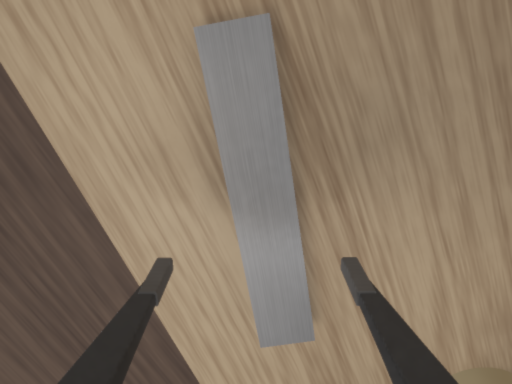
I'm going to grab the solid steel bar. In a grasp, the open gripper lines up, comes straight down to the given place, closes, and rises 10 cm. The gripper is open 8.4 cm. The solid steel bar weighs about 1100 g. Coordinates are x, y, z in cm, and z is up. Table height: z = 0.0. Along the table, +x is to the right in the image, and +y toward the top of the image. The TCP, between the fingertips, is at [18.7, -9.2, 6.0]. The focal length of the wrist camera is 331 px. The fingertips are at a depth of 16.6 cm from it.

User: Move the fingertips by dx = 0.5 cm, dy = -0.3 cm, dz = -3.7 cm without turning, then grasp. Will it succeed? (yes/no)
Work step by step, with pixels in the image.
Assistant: Open fingertips: [196, 235] and [333, 235]
Their height above the table: 2.2 cm
Way in: clear.
Between the pads: nothing. They close 0.5 cm short of it.
Answer: no
